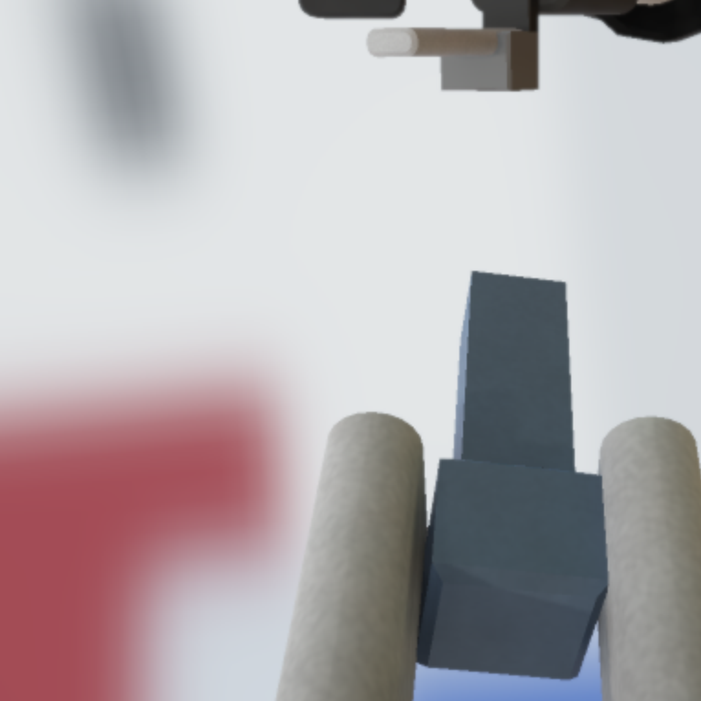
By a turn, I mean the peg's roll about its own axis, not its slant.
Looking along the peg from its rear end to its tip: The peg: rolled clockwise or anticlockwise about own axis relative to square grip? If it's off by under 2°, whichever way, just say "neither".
clockwise
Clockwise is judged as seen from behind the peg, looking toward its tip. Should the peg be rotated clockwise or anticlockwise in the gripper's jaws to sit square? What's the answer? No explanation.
anticlockwise
